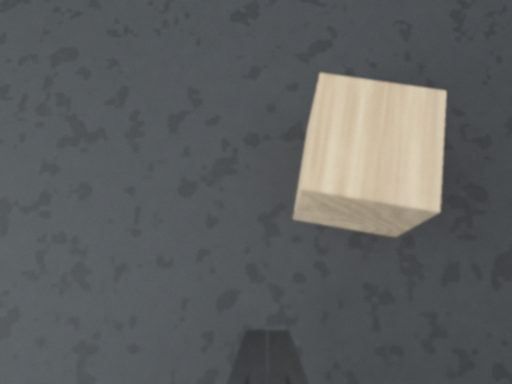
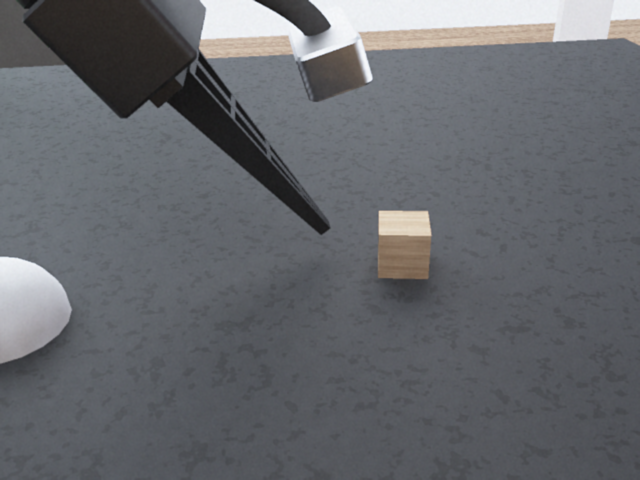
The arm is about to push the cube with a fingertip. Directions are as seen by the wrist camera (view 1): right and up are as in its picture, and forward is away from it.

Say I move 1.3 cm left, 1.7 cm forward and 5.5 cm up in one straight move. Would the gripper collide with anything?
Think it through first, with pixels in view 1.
Path of the gripper's tip: (267, 343) to (215, 102)
Height above the table: 1.5 cm to 1.5 cm
Nothing is in the way.
Answer: No.

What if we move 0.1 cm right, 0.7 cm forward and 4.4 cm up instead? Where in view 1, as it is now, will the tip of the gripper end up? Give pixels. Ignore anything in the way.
(269, 140)

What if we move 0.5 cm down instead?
(267, 367)

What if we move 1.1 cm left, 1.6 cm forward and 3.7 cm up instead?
(223, 170)
